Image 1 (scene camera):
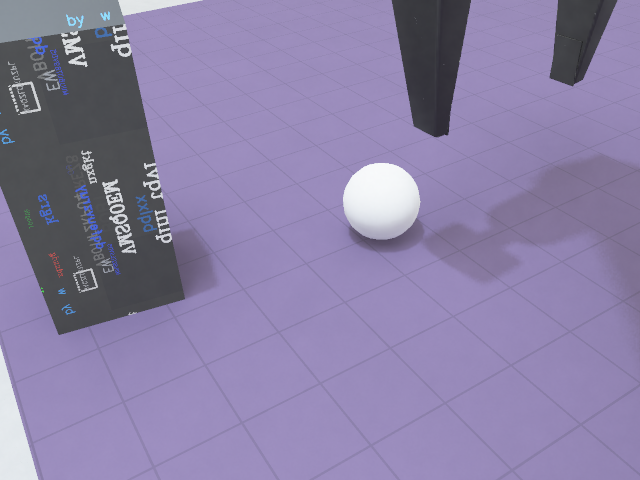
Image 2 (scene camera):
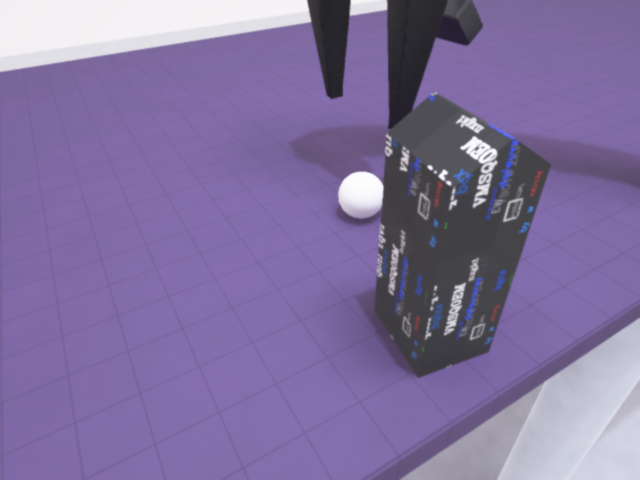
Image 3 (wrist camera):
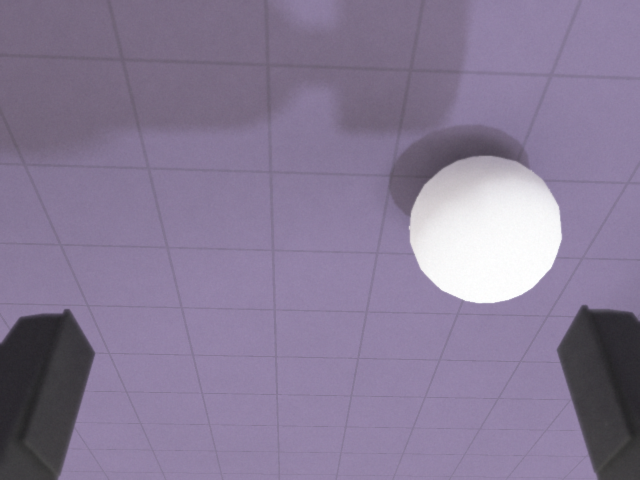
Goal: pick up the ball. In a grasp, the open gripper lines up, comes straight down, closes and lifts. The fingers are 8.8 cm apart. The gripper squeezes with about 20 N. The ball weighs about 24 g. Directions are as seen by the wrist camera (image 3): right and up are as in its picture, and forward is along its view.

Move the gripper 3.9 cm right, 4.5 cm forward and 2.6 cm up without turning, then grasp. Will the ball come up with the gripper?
No

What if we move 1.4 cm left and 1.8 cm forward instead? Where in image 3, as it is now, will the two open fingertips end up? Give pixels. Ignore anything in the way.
[51, 318] and [464, 314]

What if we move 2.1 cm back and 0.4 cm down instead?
[26, 377] and [628, 373]
